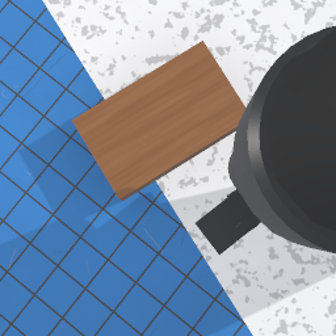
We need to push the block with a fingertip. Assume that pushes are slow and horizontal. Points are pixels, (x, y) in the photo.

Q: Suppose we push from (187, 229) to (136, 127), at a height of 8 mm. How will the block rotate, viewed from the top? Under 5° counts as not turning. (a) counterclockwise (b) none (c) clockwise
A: c
